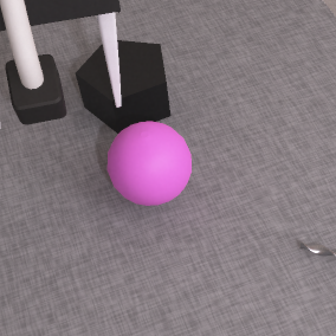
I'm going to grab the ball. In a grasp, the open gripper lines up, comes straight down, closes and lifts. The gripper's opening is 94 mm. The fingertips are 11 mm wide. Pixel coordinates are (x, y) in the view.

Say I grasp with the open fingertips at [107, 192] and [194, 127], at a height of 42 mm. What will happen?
It's held firmly, and lifts cleanly.
